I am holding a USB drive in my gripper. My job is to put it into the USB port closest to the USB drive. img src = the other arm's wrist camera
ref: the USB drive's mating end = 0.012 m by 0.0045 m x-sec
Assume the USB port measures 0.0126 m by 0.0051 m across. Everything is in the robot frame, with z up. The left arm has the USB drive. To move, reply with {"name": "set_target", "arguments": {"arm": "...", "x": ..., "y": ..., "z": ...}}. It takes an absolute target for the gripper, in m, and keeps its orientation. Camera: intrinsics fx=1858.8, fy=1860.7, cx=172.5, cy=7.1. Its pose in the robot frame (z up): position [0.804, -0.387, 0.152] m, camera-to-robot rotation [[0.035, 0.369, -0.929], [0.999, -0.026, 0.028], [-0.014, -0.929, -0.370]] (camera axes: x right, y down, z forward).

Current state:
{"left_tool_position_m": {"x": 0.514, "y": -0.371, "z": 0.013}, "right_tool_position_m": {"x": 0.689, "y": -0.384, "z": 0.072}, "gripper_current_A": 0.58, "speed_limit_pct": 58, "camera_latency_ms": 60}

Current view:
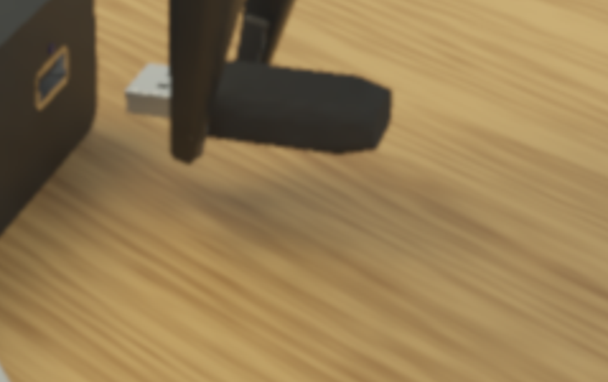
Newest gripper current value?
0.58 A
